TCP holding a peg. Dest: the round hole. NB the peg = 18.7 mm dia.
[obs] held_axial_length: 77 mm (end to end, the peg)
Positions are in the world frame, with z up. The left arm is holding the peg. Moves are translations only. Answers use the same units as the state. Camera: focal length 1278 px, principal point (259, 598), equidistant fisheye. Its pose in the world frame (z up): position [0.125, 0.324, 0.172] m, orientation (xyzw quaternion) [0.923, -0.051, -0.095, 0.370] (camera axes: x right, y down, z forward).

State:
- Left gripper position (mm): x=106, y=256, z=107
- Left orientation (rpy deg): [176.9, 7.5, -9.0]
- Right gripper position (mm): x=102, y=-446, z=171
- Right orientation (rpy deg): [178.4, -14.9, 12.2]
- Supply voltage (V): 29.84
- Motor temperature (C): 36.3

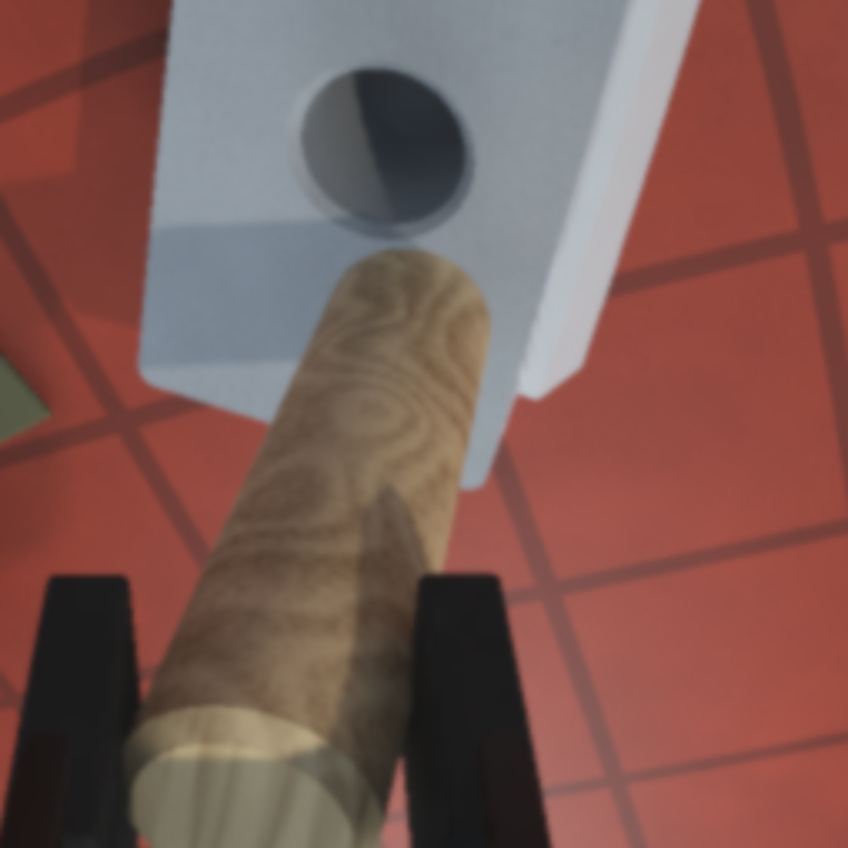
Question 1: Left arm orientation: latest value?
[176.9, 7.5, -9.0]

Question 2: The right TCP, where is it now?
x=102, y=-446, z=171
